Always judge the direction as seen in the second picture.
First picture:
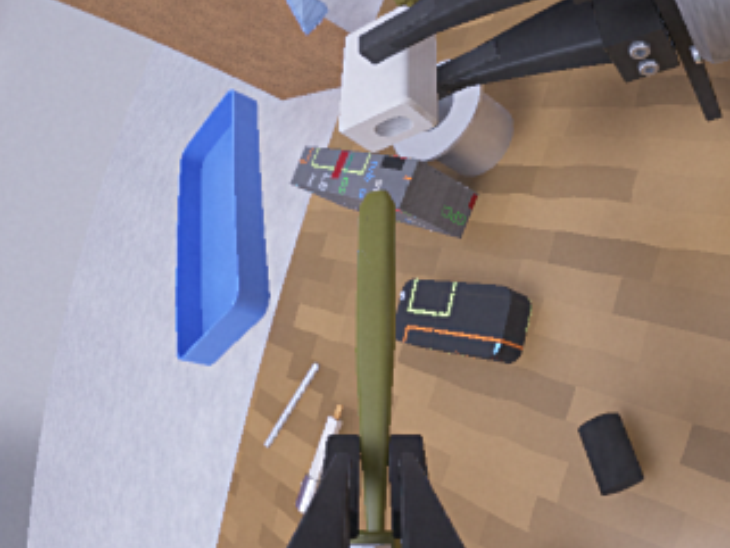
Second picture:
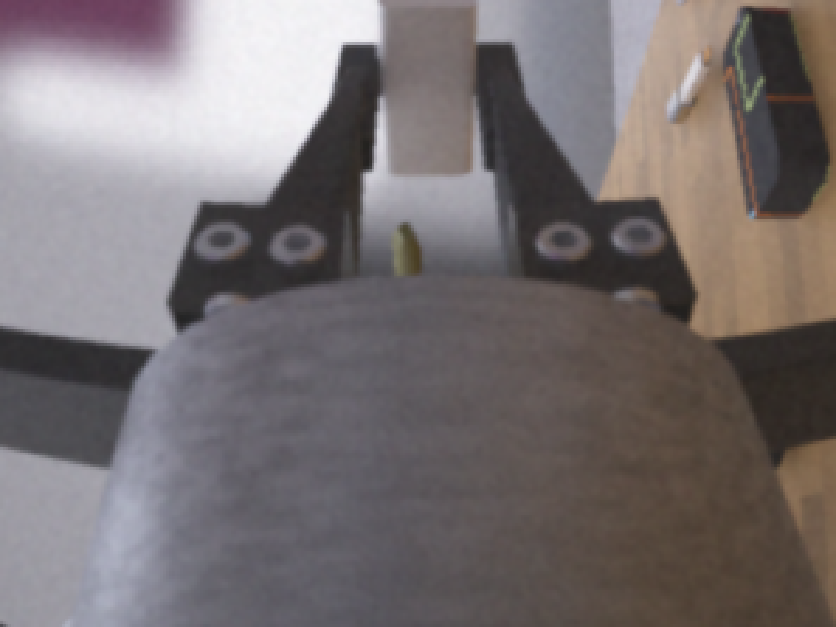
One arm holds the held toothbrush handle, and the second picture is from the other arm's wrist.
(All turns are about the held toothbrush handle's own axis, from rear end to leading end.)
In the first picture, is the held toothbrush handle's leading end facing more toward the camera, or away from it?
away

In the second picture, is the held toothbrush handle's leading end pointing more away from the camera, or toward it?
toward

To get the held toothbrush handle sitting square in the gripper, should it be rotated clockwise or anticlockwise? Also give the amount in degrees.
24.0° anticlockwise
